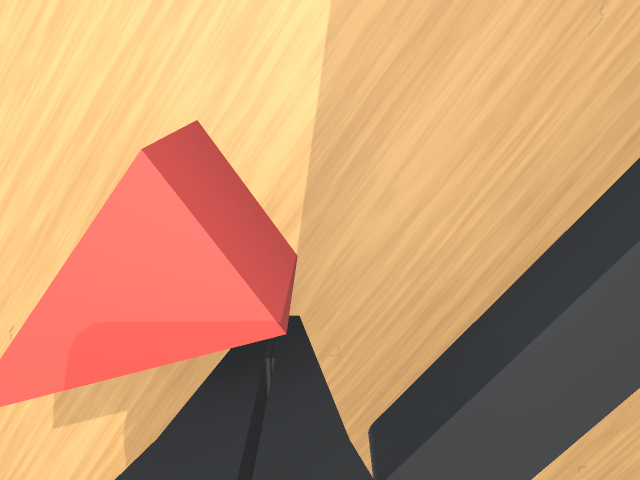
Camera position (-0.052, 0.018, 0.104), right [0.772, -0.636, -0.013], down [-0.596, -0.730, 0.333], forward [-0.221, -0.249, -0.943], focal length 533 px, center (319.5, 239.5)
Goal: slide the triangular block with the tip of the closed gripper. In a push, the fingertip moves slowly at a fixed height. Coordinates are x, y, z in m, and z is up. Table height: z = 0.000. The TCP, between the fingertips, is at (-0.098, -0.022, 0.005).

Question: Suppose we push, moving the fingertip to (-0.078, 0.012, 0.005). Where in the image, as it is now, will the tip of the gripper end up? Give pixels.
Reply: (242, 168)

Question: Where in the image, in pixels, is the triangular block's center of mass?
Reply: (157, 266)

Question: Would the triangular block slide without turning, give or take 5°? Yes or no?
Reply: No
